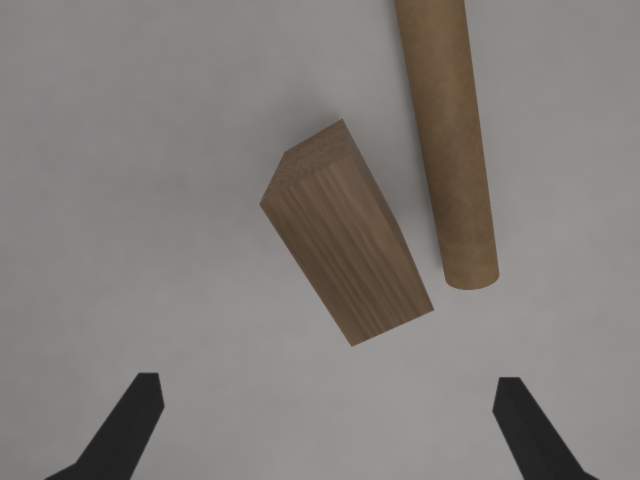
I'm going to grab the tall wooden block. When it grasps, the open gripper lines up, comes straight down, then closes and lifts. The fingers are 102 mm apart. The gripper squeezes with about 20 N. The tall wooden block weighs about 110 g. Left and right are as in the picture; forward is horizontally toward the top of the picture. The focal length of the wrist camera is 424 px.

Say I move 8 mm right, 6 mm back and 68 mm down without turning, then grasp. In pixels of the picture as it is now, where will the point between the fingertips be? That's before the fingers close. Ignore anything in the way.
[345, 295]

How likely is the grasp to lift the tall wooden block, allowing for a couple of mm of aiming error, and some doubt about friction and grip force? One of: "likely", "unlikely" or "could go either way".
unlikely
